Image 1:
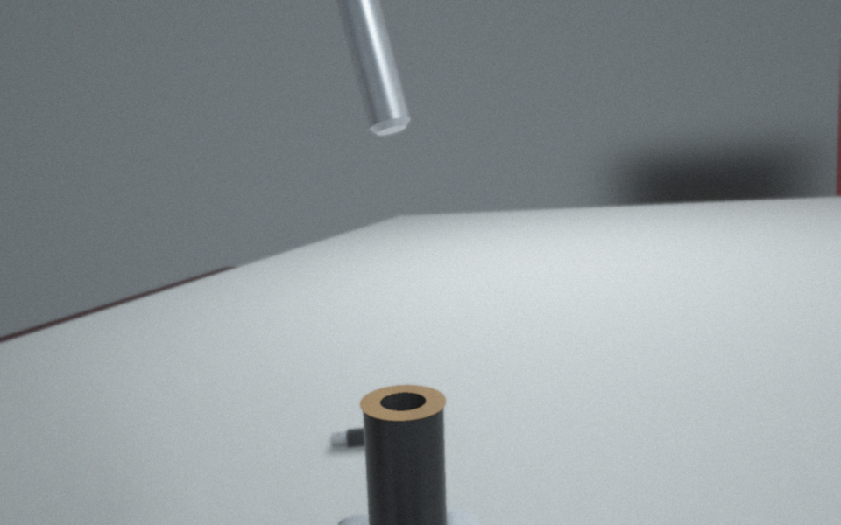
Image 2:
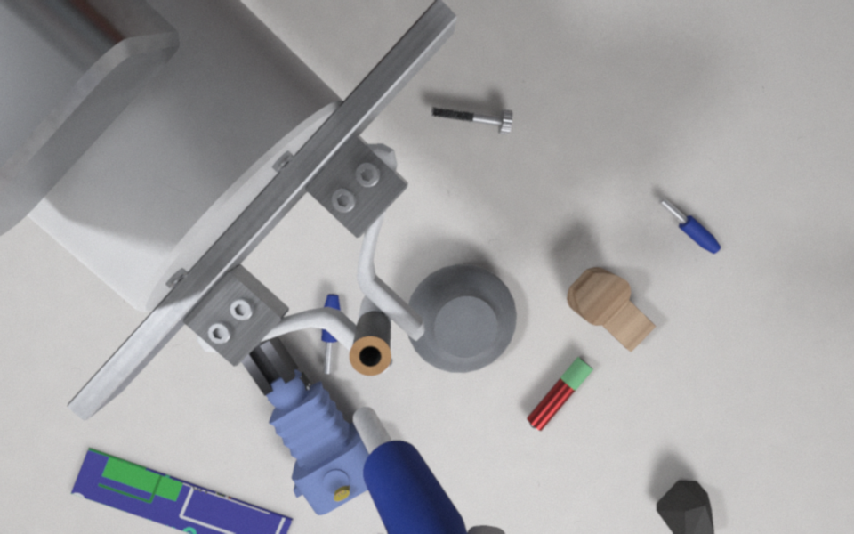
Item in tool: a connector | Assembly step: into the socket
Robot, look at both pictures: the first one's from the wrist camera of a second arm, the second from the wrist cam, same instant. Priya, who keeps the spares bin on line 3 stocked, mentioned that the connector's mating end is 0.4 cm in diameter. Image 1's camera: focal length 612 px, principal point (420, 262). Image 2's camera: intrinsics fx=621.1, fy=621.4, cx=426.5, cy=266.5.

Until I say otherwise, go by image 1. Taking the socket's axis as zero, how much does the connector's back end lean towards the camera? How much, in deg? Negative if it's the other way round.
-11

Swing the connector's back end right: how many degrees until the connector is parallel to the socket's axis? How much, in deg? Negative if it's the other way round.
+12

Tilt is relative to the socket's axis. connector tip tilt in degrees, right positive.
12
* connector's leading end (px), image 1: (391, 130)
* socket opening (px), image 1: (403, 401)
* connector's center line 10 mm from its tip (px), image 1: (364, 28)
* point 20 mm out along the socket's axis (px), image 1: (395, 207)
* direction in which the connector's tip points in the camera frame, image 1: [0.25, 0.97, 0.01]
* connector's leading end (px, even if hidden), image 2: (363, 416)
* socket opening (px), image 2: (370, 356)
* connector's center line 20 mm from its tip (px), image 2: (396, 475)
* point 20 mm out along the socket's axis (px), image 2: (365, 397)
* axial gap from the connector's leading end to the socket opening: 27 mm
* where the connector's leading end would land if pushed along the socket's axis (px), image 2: (371, 356)
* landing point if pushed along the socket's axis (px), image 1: (402, 401)
